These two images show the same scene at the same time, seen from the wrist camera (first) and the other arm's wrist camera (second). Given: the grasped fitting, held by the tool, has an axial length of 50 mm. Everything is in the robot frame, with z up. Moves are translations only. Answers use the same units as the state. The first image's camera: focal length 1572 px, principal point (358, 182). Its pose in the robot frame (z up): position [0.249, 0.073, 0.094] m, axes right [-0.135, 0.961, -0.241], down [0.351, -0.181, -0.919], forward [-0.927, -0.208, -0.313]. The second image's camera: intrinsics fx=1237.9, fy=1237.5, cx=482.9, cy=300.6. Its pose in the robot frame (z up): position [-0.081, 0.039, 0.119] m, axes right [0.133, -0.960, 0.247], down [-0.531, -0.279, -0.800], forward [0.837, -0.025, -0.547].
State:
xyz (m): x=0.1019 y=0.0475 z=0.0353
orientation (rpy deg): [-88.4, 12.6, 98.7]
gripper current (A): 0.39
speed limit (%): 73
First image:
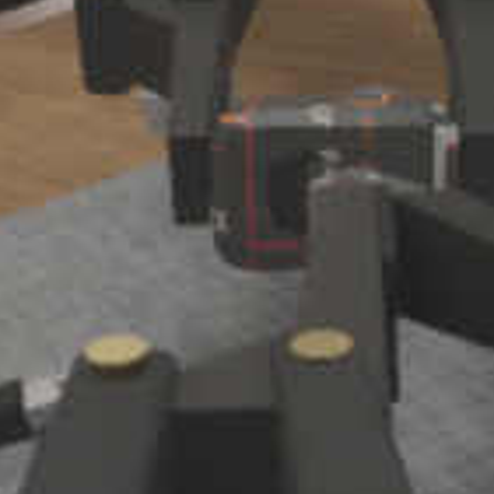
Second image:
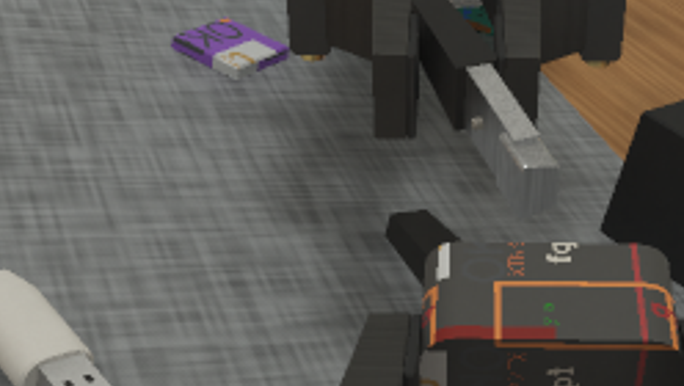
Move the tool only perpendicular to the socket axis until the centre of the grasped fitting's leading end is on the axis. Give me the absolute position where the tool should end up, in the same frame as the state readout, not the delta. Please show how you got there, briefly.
Now at x=0.1019 y=0.0475 z=0.0353
Move by x=0.0009 y=-0.0052 z=0.0002
x: 0.1019 + 0.0009 = 0.1028
y: 0.0475 - 0.0052 = 0.0423
z: 0.0353 + 0.0002 = 0.0355
Answer: x=0.1028 y=0.0423 z=0.0355

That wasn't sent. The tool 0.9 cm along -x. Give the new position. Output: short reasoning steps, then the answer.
Now at x=0.1019 y=0.0475 z=0.0353
Move by x=-0.0090 y=0.0000 z=0.0000
x: 0.1019 - 0.0090 = 0.0929
y: 0.0475 + 0.0000 = 0.0475
z: 0.0353 + 0.0000 = 0.0353
Answer: x=0.0929 y=0.0475 z=0.0353

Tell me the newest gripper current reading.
0.39 A
